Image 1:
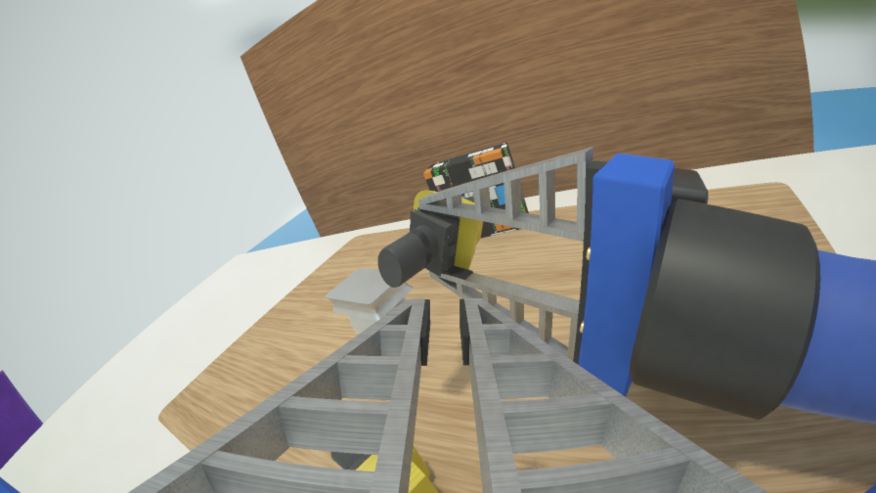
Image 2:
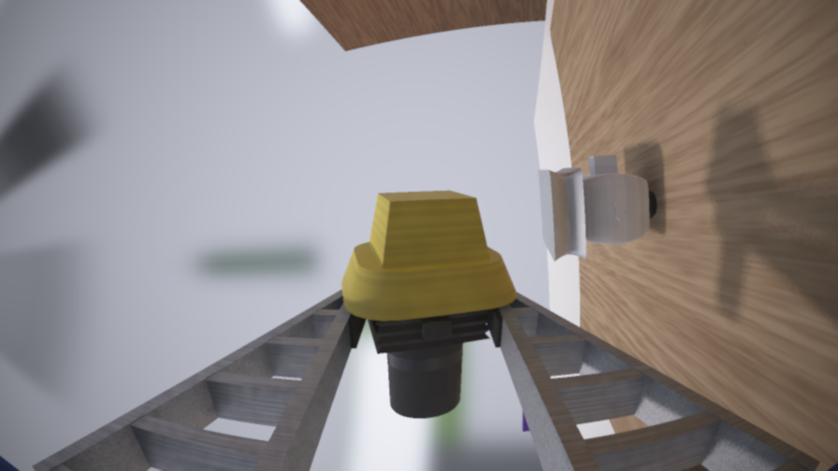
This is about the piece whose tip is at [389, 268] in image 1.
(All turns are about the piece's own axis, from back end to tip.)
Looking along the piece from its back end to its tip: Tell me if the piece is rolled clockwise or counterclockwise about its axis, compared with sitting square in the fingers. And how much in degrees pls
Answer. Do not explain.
15° counterclockwise
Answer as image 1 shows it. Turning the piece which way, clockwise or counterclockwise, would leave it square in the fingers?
counterclockwise
